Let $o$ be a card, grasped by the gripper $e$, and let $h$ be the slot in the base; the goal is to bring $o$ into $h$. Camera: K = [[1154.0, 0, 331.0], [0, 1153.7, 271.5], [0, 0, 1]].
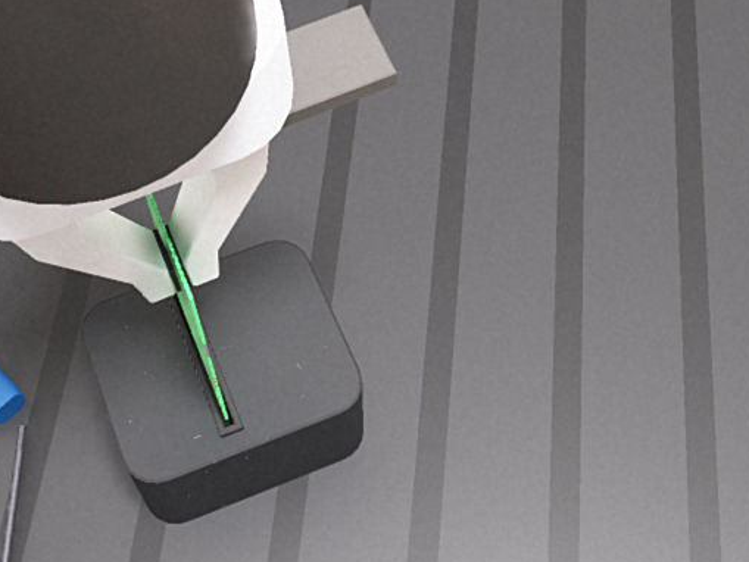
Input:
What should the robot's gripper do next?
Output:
It's lined up and straight, so slide it straight in.

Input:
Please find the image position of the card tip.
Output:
(200, 352)

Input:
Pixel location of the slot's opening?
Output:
(202, 354)

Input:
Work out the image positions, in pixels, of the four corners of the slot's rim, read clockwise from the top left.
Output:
(172, 290), (181, 287), (233, 422), (224, 426)

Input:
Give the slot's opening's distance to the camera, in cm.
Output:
40.4 cm

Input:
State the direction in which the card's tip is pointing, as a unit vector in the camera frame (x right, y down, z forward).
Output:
[0.03, 0.49, 0.87]

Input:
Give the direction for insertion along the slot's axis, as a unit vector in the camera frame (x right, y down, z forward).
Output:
[0.03, 0.49, 0.87]

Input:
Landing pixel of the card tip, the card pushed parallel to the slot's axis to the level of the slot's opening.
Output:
(201, 354)

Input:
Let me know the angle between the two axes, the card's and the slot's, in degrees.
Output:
0 deg
